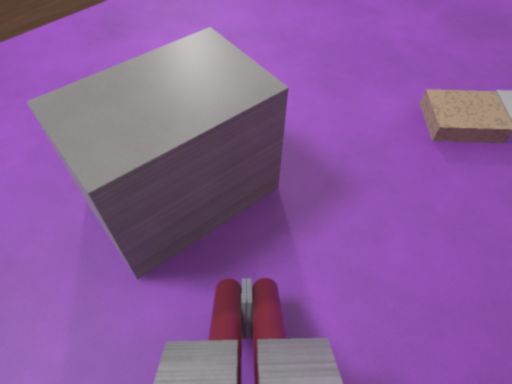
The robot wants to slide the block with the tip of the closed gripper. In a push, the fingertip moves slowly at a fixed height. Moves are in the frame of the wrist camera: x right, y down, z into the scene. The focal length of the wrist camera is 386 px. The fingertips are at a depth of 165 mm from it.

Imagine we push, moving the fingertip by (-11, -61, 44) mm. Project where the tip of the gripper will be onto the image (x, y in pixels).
(228, 161)

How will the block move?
It slides, and turns counterclockwise by about 30° (seen from above).
